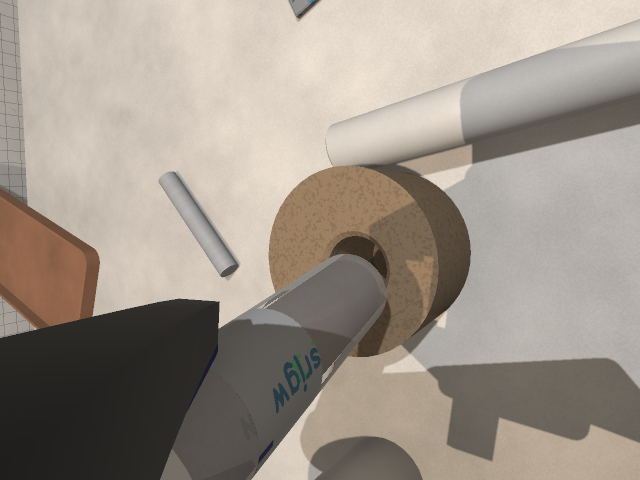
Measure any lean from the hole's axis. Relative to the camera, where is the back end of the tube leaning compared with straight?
Toward the camera
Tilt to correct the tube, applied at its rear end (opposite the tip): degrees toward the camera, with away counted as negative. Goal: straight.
-4°
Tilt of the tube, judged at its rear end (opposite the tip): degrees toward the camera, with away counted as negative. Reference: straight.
4°
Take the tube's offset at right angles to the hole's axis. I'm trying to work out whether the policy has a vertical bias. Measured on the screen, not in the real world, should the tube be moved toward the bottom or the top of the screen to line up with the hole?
Top
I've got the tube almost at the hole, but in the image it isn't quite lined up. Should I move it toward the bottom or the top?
top
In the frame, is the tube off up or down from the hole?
down
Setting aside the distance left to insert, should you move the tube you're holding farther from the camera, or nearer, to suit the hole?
Farther
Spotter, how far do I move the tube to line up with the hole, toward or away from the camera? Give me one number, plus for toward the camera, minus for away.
-11.3 mm
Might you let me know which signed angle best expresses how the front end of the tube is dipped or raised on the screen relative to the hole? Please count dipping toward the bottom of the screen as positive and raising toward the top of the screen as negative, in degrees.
-10°
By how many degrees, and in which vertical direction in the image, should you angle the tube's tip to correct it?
10° down
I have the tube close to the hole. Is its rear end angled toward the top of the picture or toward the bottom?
Bottom
